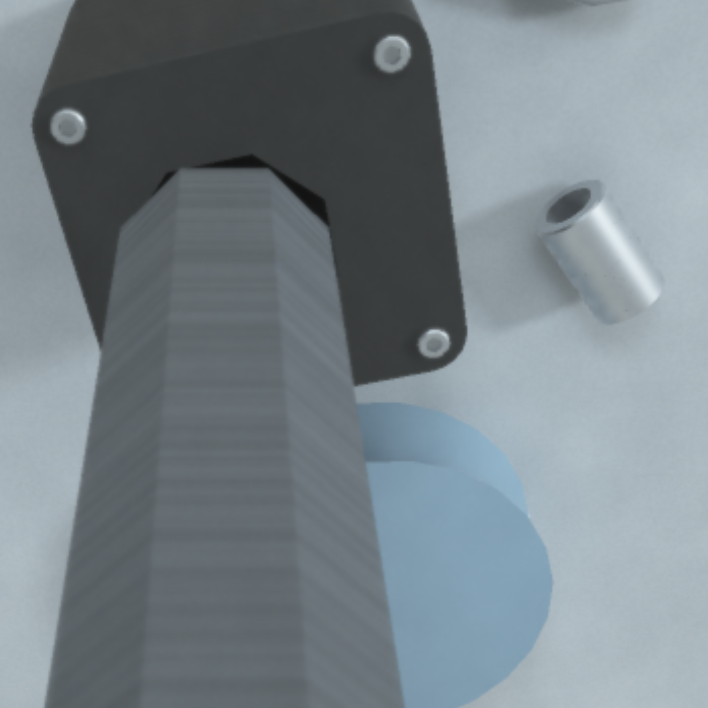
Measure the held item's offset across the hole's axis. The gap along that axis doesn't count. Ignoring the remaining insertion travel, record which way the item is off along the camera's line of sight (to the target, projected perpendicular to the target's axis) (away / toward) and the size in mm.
Toward, 7.5 mm
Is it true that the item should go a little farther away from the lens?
Yes
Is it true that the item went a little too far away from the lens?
No
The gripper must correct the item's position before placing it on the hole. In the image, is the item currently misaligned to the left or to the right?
To the left
